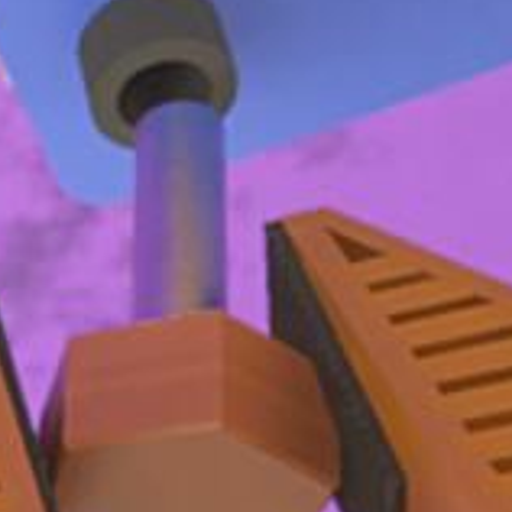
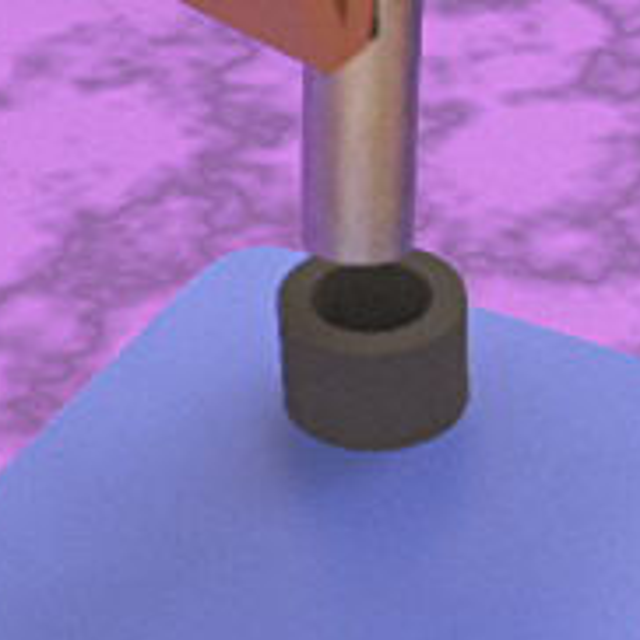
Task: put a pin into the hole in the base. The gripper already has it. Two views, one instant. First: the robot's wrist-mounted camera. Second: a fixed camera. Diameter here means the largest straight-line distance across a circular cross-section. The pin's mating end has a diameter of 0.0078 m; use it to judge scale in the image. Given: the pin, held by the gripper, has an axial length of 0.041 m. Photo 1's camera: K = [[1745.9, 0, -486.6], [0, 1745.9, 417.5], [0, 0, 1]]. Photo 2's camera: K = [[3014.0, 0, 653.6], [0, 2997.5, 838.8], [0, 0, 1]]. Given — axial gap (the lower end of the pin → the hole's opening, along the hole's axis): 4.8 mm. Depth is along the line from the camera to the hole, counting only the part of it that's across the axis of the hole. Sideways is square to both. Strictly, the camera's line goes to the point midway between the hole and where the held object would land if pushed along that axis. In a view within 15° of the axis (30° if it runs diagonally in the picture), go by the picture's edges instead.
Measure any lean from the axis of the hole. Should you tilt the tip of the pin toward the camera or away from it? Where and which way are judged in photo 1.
away
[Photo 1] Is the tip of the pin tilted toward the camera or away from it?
toward
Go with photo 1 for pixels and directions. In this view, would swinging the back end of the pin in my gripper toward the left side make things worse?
Yes
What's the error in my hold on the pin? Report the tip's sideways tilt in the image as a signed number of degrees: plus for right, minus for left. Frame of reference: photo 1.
10°
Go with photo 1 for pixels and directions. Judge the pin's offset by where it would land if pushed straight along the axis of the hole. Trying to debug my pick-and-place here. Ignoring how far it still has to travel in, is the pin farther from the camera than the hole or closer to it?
Farther
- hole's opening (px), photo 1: (163, 96)
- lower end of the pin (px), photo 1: (179, 132)
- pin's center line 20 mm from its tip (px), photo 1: (179, 300)
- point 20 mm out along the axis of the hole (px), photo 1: (204, 243)
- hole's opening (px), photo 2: (371, 296)
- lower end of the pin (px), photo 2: (356, 239)
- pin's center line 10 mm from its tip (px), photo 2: (360, 100)
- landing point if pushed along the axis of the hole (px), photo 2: (360, 297)
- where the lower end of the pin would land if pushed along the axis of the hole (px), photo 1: (170, 100)
